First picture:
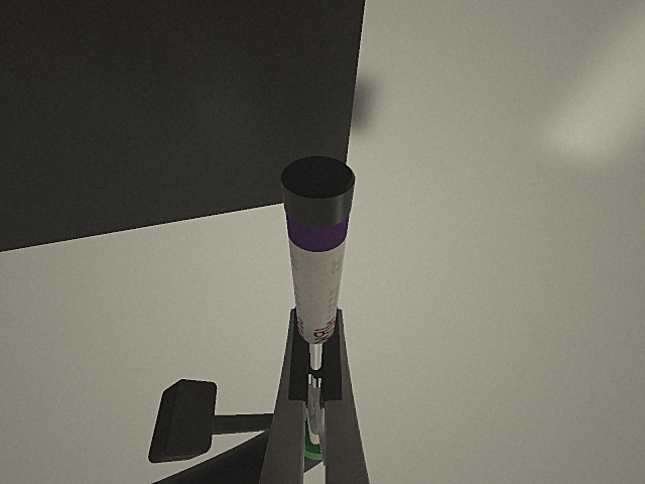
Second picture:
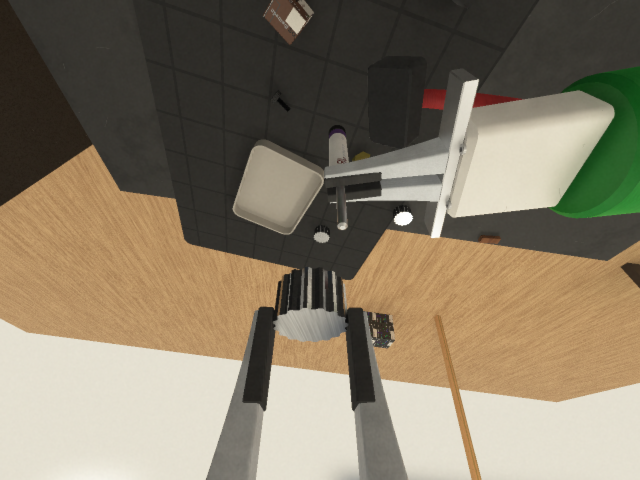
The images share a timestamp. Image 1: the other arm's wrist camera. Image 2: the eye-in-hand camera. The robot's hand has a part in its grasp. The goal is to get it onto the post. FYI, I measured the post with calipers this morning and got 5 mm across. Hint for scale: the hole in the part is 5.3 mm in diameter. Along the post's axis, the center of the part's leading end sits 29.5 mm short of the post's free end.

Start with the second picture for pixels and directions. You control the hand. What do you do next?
Shift the part 14 mm right and 6 mm toward the camera. Then guide it straight on.
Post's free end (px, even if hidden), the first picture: [315, 365]
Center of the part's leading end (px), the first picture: [322, 354]
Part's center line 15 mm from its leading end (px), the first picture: [322, 363]
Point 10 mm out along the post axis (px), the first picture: [315, 371]
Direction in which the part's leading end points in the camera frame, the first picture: [0.04, -0.71, -0.71]
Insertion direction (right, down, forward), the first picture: [0.02, -0.68, -0.73]
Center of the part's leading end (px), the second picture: [311, 287]
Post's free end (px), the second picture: [342, 227]
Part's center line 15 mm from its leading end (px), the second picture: [310, 321]
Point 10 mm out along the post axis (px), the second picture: [343, 243]
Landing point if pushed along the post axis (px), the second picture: [314, 237]
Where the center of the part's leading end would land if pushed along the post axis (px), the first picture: [324, 334]
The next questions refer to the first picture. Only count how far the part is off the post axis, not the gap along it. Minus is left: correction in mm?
-4 mm
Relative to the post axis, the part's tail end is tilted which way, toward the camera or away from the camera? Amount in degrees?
Toward, 1.9°
